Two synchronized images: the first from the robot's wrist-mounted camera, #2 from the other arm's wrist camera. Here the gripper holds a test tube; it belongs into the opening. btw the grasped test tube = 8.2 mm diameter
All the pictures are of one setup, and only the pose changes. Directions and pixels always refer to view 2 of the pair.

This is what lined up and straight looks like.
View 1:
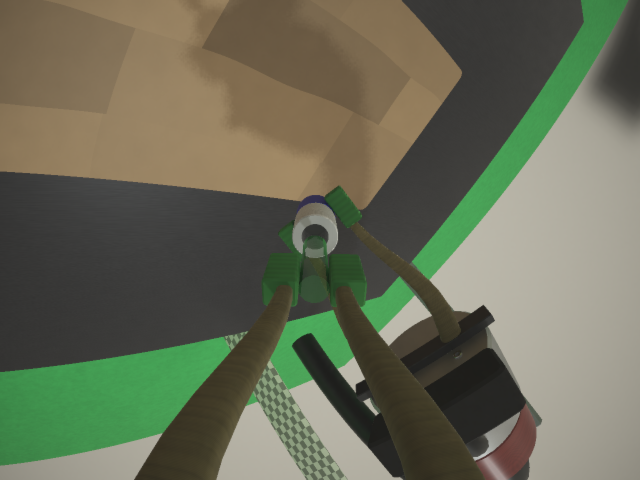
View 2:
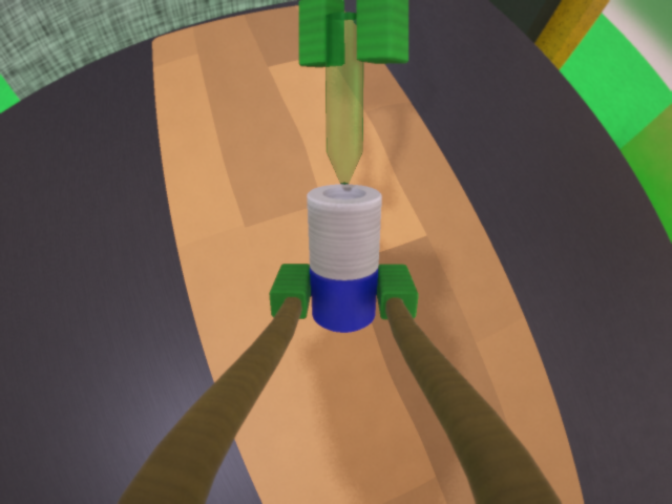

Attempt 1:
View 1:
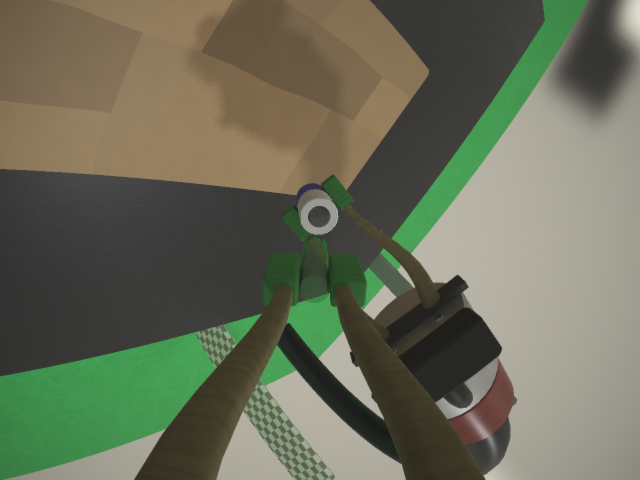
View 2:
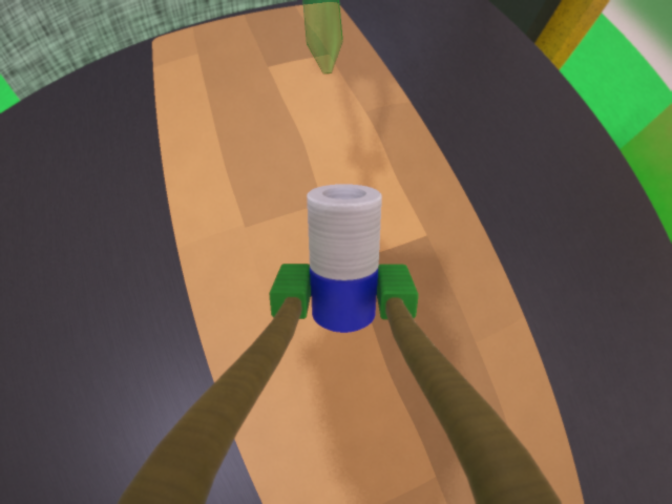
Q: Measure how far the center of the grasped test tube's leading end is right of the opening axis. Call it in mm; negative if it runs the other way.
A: -4
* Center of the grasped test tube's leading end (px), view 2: (327, 73)
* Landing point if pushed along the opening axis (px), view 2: (328, 189)
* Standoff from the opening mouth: 28 mm
